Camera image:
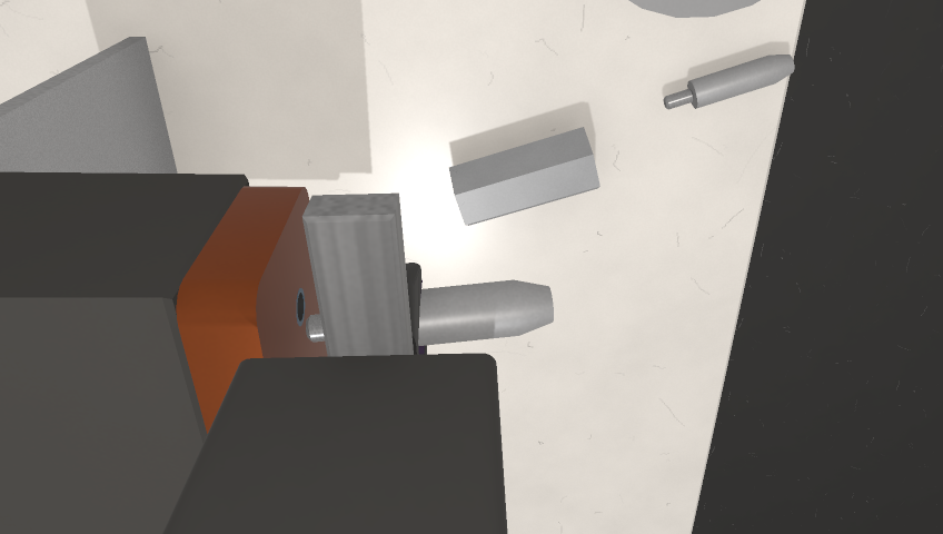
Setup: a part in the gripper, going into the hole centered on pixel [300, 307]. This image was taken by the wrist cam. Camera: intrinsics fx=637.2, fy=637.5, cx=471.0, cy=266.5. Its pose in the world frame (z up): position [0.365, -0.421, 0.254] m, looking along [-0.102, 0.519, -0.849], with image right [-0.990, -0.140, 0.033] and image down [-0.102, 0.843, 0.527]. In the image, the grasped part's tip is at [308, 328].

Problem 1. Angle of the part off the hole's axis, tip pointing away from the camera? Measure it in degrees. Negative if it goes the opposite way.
2
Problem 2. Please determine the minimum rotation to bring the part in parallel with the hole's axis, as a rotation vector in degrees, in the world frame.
[0, 2, -6]
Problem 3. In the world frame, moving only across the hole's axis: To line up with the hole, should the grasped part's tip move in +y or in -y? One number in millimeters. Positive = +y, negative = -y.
0.6
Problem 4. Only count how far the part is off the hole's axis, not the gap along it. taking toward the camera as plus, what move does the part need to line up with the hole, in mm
-7.1 mm
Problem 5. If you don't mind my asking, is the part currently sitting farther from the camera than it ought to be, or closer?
closer
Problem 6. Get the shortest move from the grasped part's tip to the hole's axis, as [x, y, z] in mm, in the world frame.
[-0.1, 0.6, -8.4]
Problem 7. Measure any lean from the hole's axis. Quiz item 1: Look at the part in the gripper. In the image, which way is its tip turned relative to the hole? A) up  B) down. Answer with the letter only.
B
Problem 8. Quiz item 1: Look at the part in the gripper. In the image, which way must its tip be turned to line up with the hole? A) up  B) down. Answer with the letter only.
A
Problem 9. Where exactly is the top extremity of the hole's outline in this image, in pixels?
[300, 292]
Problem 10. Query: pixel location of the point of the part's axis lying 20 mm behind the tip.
[407, 318]
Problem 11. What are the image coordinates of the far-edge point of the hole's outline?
[303, 307]
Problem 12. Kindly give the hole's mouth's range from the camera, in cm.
14.0 cm
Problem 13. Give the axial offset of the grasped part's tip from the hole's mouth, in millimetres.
3.2
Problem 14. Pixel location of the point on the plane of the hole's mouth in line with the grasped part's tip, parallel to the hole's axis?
[292, 328]
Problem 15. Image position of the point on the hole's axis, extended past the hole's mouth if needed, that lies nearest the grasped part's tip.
[315, 307]
